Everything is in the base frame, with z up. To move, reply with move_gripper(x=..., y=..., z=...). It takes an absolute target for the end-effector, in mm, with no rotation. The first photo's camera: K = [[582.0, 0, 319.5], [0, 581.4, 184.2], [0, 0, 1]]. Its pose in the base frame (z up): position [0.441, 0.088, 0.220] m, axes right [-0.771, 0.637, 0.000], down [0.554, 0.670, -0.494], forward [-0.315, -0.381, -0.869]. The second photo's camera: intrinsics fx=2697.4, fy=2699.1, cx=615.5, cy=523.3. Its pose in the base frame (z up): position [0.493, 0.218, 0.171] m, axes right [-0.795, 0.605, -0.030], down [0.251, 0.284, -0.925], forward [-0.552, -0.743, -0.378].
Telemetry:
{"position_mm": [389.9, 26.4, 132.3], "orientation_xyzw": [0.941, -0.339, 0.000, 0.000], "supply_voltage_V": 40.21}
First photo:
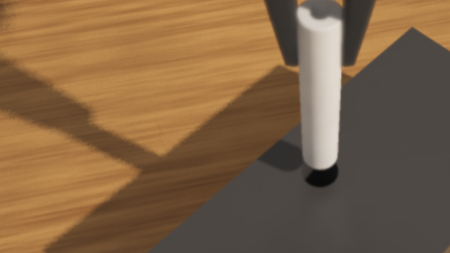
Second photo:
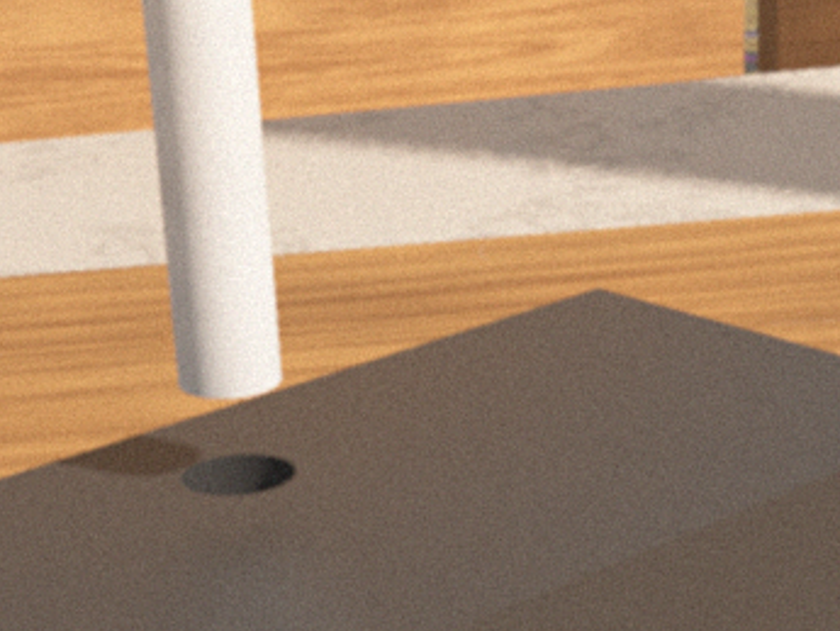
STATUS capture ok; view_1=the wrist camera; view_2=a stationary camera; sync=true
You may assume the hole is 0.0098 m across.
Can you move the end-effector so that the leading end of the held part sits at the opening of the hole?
move_gripper(x=389.8, y=26.3, z=123.9)
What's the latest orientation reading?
[0.941, -0.339, 0.000, 0.000]
